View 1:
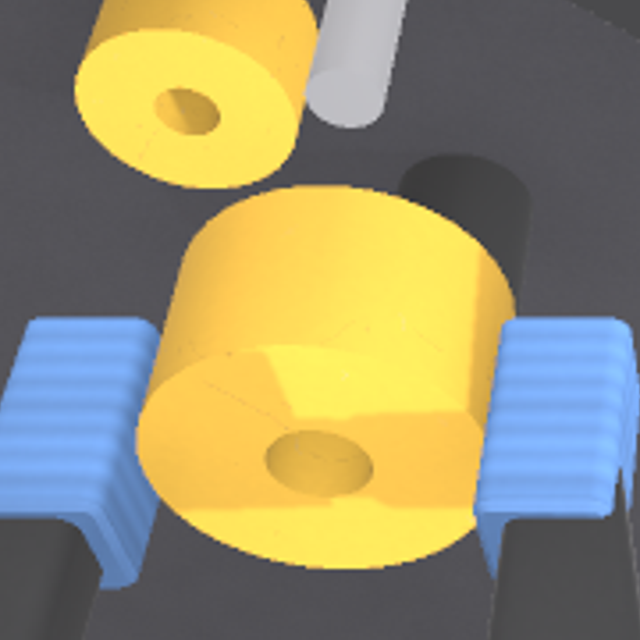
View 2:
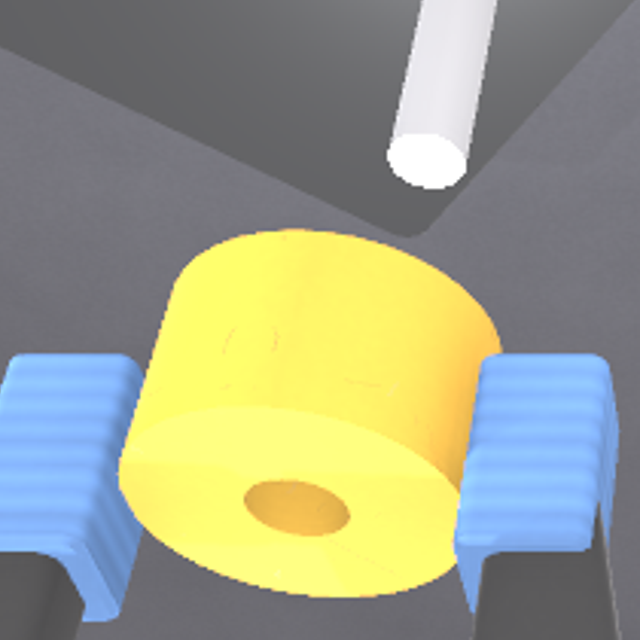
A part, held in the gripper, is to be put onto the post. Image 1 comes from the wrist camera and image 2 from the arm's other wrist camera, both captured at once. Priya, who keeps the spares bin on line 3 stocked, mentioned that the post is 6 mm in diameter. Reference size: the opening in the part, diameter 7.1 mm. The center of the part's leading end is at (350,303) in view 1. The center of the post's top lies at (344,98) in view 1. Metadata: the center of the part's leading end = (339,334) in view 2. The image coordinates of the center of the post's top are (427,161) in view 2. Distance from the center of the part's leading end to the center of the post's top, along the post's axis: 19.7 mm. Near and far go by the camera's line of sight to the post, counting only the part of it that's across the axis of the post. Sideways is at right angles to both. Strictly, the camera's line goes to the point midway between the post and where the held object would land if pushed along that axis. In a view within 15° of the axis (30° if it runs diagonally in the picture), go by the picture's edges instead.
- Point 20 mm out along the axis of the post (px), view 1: (300,288)
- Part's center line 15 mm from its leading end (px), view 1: (319,463)
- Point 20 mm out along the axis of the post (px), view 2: (386,355)
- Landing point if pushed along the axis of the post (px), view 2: (383,142)
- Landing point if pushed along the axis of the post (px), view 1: (389,117)
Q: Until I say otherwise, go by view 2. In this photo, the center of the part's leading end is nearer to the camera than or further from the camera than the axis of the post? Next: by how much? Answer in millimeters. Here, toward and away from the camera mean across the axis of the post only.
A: Nearer, 0.9 mm
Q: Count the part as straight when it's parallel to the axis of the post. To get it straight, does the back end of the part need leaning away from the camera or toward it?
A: Toward the camera
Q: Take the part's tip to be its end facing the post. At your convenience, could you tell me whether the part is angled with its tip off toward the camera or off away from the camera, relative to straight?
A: Toward
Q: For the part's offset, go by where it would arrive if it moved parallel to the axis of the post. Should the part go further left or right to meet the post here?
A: right
